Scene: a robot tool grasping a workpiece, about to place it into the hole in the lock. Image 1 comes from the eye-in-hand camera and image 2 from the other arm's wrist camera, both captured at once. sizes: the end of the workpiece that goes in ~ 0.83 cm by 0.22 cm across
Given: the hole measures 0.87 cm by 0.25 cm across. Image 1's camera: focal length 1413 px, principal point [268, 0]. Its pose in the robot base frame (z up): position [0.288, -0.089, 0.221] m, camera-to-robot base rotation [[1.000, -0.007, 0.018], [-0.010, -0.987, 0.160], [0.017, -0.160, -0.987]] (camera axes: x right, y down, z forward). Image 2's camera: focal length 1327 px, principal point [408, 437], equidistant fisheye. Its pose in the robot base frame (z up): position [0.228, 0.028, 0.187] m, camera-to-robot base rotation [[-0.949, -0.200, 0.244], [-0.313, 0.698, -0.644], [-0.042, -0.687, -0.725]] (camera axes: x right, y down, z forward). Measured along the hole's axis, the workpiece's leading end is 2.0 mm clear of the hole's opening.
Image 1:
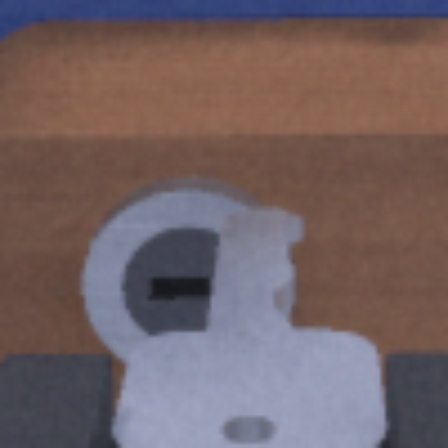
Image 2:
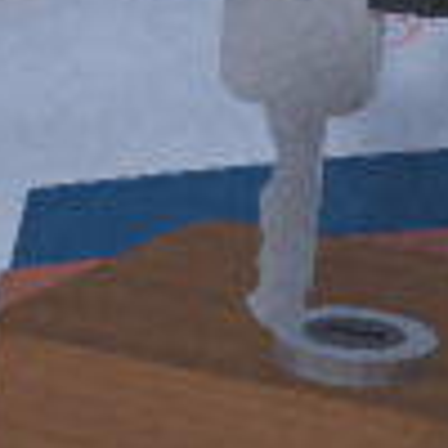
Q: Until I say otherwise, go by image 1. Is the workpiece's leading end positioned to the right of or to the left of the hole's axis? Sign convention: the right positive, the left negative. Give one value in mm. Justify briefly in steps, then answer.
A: Tip at [263, 217], hole at [188, 287]
Gap along the axis ≈ 2.0 mm
Pushed straight in, it lands at [263, 209]
Its miss has a component of 72.8 px to the right
Scale that way ≈ 9.43 px/mm
Offset = 72.8 / 9.43 = 7.7 mm
Final answer: 7.7

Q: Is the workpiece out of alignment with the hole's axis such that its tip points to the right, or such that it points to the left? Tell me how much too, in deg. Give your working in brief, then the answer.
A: Tip at [263, 217]
30 mm back along its center line: [255, 351]
If it were straight, that would be at [269, 369]
The difference has a component of 14.3 px to the left
At about 12.0 px/mm, that's 14.3 / 12.0 = 1.2 mm
Its rear end leans asin(1.2 / 30) = 2° that way, so its tip points to the right
Final answer: 2° right

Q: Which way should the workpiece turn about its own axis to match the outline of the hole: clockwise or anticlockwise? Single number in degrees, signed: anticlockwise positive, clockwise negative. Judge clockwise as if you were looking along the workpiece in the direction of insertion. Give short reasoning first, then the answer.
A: Across its tip, its midline runs from [251, 217] to [275, 216]
Matched to the hole, that would run from [251, 216] to [275, 217]
So it's rolled about 1° anticlockwise
Final answer: -1

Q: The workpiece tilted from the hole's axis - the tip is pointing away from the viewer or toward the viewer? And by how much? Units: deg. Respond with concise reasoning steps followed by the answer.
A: If it were straight, the workpiece would be seen about 25° from end-on
It's seen about 22° from end-on
Its rear end leans 25 - 22 = 3° toward the viewer, so its tip points away from the viewer
Final answer: 3° away

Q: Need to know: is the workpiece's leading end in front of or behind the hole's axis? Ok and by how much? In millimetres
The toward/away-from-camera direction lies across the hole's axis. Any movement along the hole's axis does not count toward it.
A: 9.3 mm in front

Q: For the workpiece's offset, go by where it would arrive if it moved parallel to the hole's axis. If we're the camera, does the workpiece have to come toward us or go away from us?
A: away from us
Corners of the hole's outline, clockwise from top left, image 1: [147, 277], [229, 276], [229, 298], [148, 299]
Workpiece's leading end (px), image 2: [275, 326]
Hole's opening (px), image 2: [354, 332]
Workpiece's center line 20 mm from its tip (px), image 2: [287, 178]
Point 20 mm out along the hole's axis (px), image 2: [367, 188]
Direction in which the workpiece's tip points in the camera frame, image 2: [-0.12, 0.89, 0.44]
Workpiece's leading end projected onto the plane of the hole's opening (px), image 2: [274, 340]
